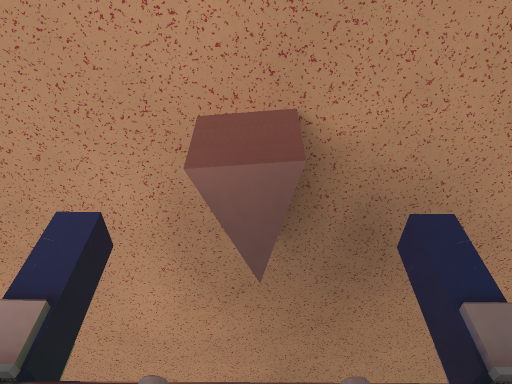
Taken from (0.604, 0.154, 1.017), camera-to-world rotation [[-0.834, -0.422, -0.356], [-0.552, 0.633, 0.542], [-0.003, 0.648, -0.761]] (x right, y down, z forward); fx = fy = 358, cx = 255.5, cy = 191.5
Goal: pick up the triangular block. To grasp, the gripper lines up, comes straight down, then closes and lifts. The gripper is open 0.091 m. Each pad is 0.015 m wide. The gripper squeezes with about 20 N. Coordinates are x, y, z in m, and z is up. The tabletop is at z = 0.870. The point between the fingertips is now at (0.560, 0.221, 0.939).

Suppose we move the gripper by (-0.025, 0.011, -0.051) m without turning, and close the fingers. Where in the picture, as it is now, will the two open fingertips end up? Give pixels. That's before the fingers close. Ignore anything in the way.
(188, 180) and (385, 181)

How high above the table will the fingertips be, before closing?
0.018 m

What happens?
It's held firmly, and lifts cleanly.

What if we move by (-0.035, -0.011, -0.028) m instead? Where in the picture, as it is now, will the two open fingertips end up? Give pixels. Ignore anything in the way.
(228, 193) and (462, 194)

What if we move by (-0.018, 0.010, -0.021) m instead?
(163, 220) and (396, 222)

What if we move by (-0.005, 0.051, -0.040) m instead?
(110, 232) and (301, 234)

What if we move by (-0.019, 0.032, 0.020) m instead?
(114, 346) and (385, 348)
